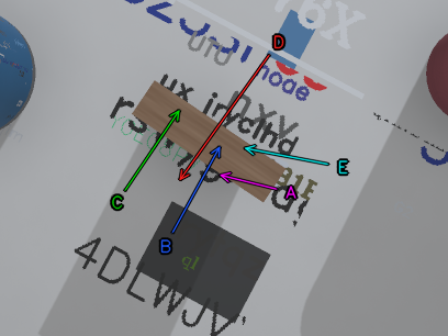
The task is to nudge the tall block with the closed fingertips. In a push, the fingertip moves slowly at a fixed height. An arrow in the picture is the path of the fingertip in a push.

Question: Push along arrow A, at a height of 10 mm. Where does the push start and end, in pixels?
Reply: From (276, 189) to (220, 175)

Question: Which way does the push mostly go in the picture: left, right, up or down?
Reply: left

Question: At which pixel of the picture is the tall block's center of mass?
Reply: (204, 141)

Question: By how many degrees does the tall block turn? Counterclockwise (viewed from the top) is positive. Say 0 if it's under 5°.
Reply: -18
